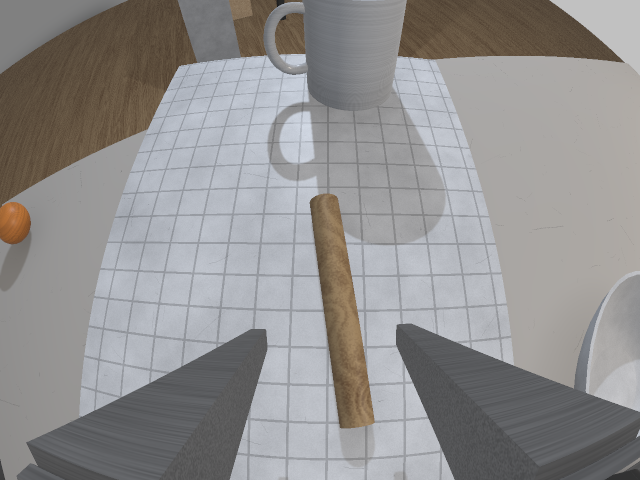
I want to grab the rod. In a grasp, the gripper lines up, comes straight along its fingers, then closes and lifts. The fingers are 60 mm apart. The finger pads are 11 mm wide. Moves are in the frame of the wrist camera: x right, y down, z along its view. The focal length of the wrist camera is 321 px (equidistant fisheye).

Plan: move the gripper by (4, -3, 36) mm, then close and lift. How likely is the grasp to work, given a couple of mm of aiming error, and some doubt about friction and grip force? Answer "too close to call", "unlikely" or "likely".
unlikely

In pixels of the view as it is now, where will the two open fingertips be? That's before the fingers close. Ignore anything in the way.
(283, 315) and (387, 311)

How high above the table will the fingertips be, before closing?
26 mm

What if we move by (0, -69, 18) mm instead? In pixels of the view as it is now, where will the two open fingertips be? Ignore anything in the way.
(271, 194) and (389, 191)

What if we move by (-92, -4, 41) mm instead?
(140, 304) and (224, 306)
